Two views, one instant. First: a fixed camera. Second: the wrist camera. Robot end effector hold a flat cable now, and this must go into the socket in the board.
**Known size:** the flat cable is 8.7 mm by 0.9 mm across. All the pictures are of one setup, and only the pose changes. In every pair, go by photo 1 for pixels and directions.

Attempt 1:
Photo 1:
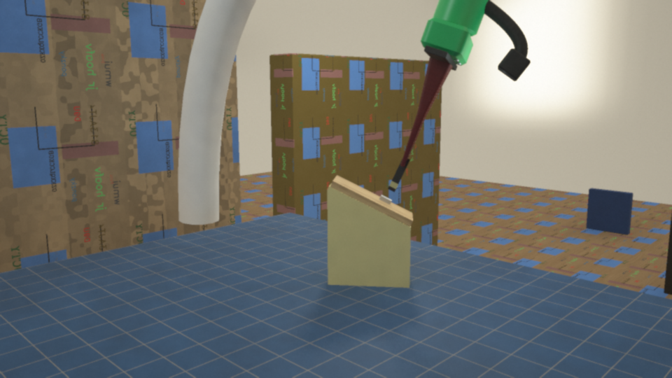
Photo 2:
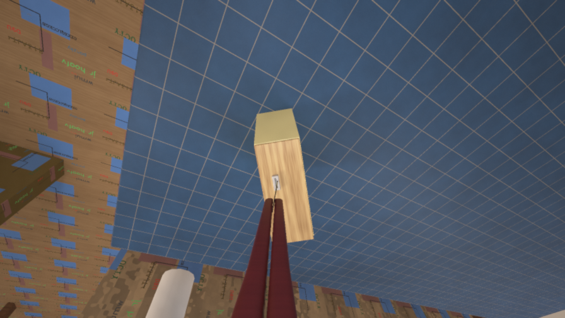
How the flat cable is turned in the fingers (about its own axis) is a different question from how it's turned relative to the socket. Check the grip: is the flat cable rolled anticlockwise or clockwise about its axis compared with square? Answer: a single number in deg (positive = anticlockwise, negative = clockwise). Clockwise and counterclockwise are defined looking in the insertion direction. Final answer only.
-7
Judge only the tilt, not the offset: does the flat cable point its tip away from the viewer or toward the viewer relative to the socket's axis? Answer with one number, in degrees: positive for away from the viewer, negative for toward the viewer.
-2

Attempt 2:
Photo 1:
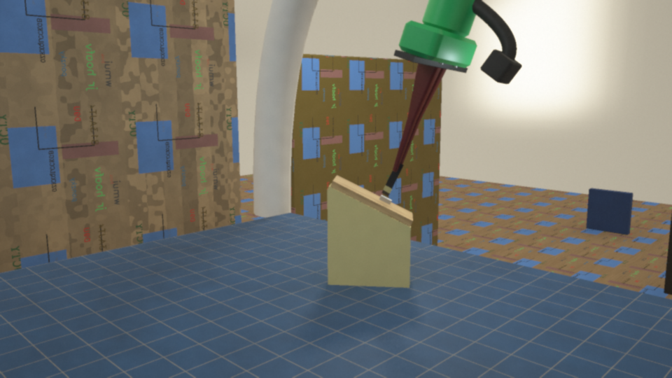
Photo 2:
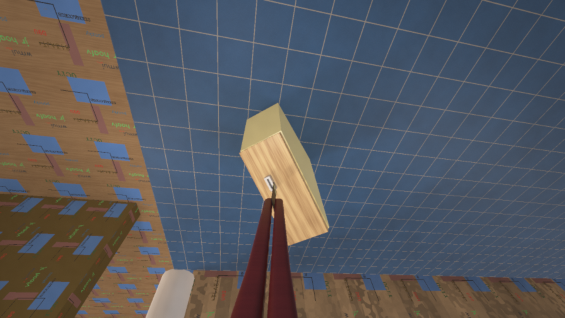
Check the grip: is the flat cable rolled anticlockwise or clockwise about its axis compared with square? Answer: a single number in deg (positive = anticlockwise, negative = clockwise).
14
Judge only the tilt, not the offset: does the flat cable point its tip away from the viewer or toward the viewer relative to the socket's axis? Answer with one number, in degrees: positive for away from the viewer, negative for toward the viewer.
10

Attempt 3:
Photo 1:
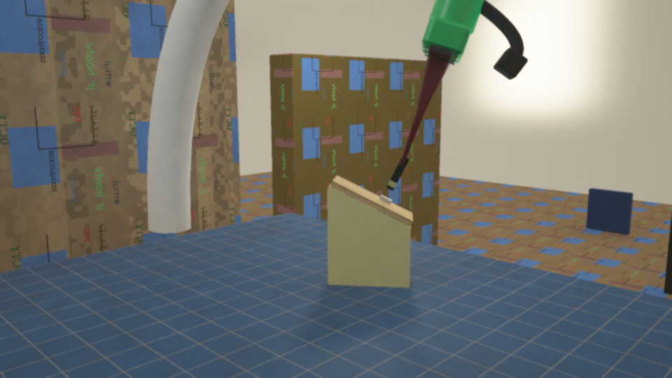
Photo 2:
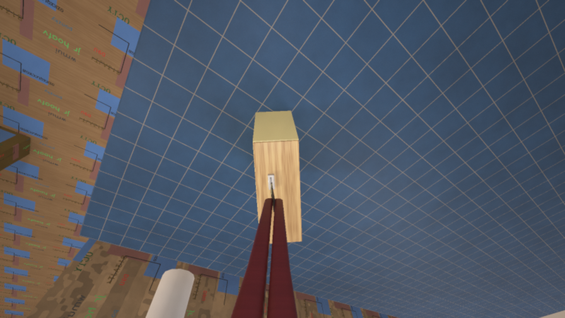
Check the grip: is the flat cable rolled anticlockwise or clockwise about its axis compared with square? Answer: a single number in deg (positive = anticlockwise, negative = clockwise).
-2
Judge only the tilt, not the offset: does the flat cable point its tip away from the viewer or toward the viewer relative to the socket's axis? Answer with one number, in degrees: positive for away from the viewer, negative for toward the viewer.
3

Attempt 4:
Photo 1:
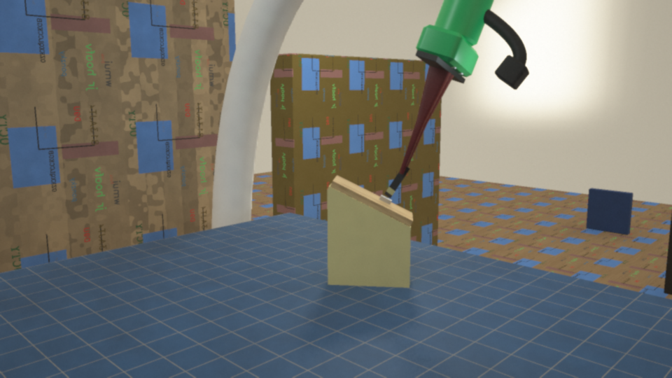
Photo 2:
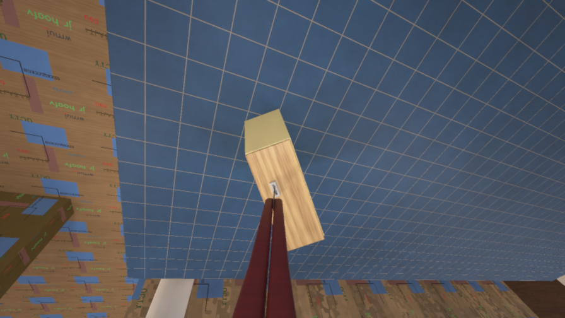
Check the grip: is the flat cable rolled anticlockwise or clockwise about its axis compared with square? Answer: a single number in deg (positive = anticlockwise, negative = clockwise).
0
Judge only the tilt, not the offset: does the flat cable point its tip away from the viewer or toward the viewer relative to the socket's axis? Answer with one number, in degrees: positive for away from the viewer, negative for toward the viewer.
2

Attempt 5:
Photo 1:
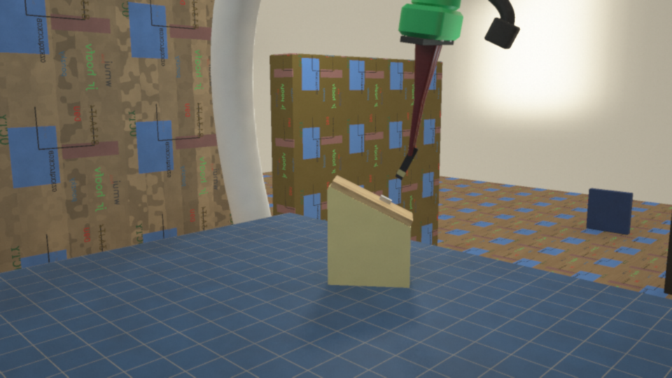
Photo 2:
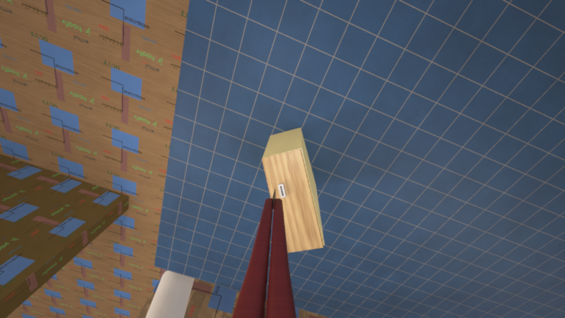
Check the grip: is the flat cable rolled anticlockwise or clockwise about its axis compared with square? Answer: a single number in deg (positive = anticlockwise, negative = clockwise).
2
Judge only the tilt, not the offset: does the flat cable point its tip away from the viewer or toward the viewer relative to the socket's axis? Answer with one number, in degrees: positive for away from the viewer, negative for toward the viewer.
11

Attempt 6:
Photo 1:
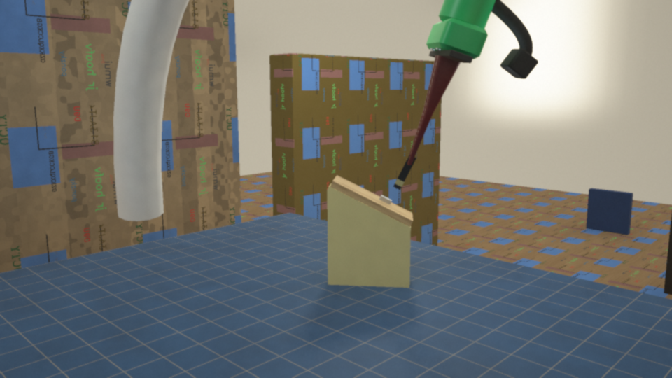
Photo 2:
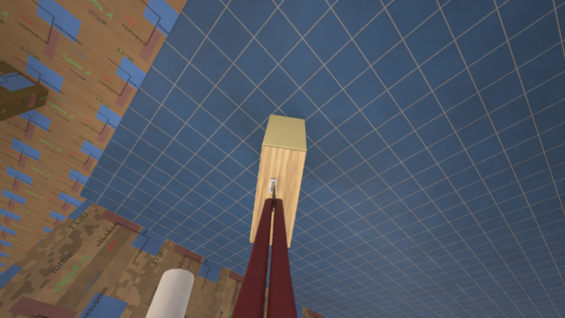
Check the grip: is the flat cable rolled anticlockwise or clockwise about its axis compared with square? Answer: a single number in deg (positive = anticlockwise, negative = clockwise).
-10
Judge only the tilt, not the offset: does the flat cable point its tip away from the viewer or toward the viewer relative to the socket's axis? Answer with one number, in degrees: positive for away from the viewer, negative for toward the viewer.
3
